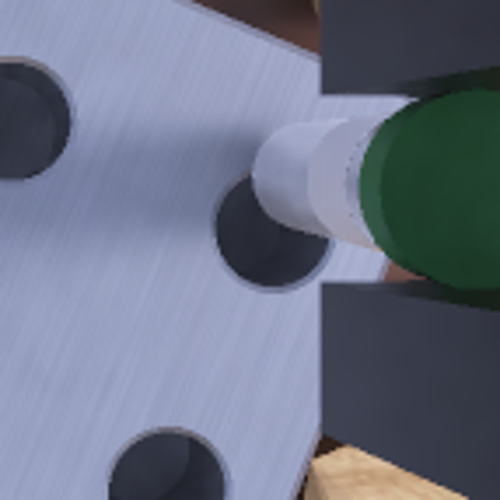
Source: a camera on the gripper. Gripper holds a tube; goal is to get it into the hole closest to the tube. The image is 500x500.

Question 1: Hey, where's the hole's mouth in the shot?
(273, 229)

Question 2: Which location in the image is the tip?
(304, 176)

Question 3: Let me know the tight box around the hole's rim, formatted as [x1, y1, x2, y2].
[216, 170, 331, 287]

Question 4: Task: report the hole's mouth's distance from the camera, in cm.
28.4 cm

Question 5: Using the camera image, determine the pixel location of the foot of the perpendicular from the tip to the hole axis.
(281, 230)

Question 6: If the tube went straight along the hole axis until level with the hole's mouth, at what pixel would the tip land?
(296, 176)

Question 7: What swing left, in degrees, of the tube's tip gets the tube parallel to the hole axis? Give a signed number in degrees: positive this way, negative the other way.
1

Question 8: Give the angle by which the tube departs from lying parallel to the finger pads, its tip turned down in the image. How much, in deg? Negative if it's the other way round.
-1

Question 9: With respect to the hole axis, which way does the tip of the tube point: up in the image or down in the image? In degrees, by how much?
Up, 1°

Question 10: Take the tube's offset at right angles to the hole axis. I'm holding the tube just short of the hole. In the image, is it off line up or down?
up

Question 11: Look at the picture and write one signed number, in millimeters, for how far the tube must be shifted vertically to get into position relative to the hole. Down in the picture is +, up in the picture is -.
+7 mm
